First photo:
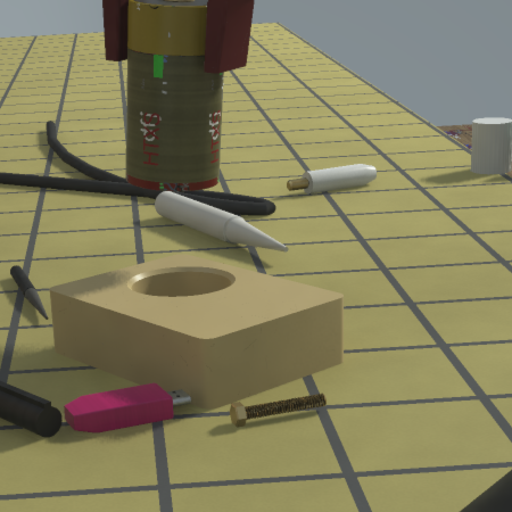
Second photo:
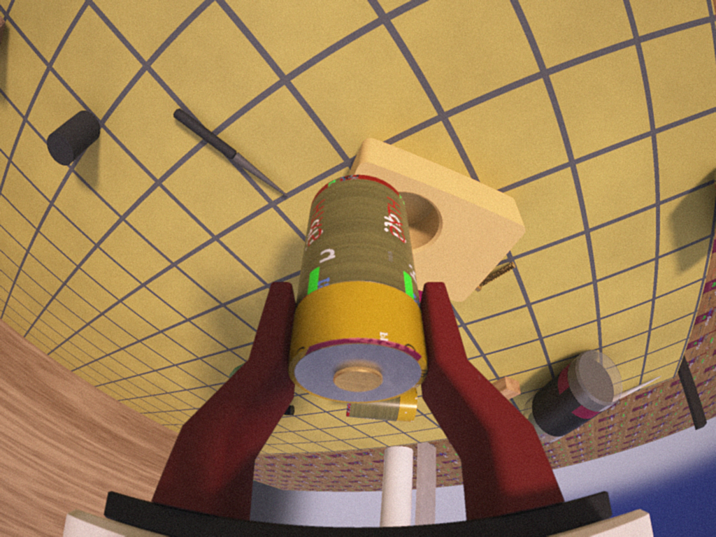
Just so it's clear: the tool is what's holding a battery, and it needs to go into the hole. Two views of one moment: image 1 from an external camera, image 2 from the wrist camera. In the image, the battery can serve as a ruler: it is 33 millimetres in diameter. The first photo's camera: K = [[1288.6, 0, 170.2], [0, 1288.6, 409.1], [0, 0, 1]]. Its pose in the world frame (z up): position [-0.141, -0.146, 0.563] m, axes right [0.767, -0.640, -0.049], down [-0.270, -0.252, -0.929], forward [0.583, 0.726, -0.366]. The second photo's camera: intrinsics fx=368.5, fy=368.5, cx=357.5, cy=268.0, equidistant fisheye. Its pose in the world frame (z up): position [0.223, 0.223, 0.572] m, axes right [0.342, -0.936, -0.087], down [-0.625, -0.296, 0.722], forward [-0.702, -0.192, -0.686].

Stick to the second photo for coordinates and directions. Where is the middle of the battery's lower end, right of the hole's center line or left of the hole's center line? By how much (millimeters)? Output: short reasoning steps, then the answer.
Tip at (357, 214), hole at (401, 225)
Gap along the axis ≈ 27.8 mm
Pushed straight in, it lands at (364, 172)
Its miss has a component of 40.8 px left
Scale that way ≈ 2.36 px/mm
Offset = 40.8 / 2.36 = 17.3 mm
=> left, 17.3 mm

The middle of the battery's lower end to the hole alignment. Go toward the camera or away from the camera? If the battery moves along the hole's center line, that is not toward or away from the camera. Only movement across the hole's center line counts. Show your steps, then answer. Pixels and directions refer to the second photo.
The second photo: tip at (357, 214), hole at (401, 225)
The first photo: tip at (172, 180), hole at (181, 281)
Let g be the gap along the axis, d the offset away from the second photo's camera, and s the offset to the right in the second photo
s ≈ -17.3 mm
In the second photo it looks -3.8 mm out along the axis: 0.64 g + 0.77 d + 0.06 s = -3.8
In the first photo it looks 35.4 mm out along the axis: 0.96 g - 0.23 d - 0.14 s = 35.4
Solving: g = 27.9 mm, d = -26.8 mm
=> away

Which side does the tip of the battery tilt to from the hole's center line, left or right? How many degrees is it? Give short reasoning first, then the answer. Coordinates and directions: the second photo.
Tip at (357, 214)
50 mm back along its center line: (357, 338)
If it were straight, that would be at (340, 338)
The difference has a component of 17.3 px right
At about 3.97 px/mm, that's 17.3 / 3.97 = 4.4 mm
Its back end leans asin(4.4 / 50) = 5° that way, so its tip points left
=> left, 5°
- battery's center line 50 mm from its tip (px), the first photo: (176, 34)
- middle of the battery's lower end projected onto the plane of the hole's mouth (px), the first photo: (176, 257)

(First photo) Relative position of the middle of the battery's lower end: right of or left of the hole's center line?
left

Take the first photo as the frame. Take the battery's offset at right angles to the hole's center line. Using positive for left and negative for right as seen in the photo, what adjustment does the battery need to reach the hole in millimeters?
-1.4 mm
